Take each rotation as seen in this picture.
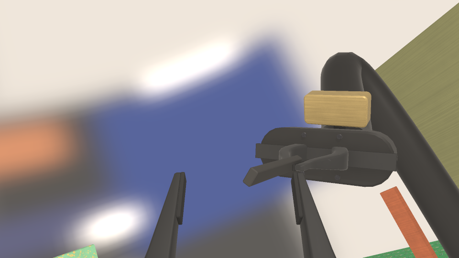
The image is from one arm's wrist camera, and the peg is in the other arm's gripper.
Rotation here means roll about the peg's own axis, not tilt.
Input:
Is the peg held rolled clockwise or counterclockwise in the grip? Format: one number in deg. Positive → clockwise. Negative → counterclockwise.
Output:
29
